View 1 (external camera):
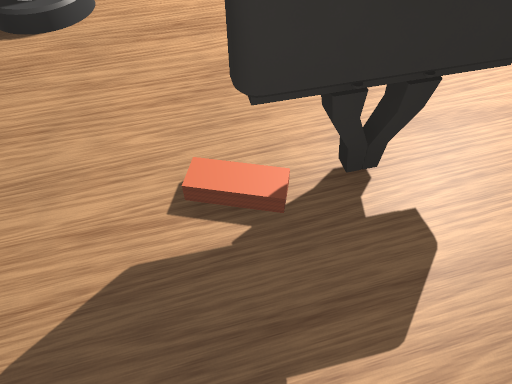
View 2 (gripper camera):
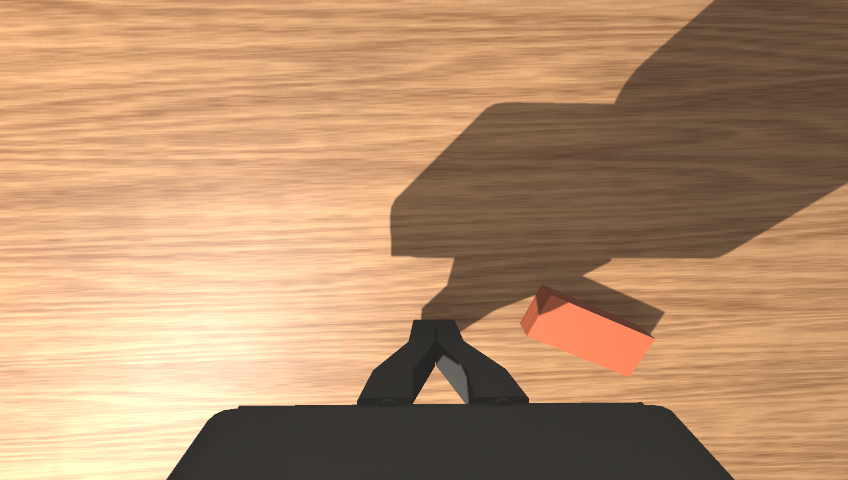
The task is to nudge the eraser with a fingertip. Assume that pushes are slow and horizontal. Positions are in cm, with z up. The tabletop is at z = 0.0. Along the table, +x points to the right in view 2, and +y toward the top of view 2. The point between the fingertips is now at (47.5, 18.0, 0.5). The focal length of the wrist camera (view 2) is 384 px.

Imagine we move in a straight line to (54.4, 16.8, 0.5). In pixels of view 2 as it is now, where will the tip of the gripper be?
(579, 352)

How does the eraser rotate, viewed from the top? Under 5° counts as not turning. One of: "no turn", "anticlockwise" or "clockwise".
no turn
